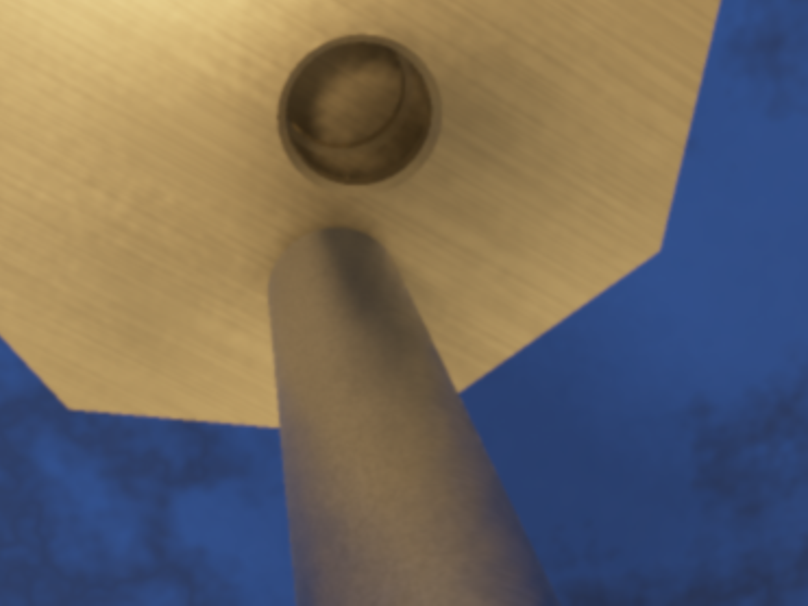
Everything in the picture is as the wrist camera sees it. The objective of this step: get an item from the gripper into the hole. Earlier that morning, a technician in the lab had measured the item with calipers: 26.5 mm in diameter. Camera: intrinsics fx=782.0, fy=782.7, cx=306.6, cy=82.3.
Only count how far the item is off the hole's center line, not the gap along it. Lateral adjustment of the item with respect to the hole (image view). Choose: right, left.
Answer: Right
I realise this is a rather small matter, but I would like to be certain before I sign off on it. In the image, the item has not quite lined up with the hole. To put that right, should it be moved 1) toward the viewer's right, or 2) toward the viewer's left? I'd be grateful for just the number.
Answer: 1
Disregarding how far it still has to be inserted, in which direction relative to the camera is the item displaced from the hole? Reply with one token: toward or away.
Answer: away
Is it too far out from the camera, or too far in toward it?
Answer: Too far out from the camera, 31 mm.
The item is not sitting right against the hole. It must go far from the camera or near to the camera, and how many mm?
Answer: Near to the camera, by 31 mm.
